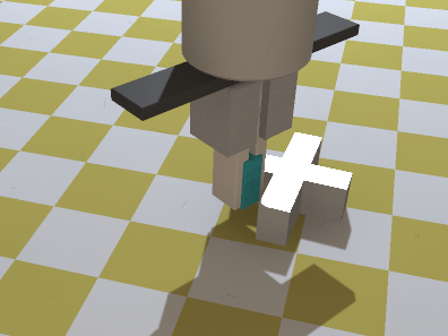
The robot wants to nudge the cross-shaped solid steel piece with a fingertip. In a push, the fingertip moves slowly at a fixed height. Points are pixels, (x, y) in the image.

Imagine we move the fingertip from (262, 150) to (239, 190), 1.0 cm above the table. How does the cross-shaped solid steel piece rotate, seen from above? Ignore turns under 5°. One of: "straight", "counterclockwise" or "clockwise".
counterclockwise
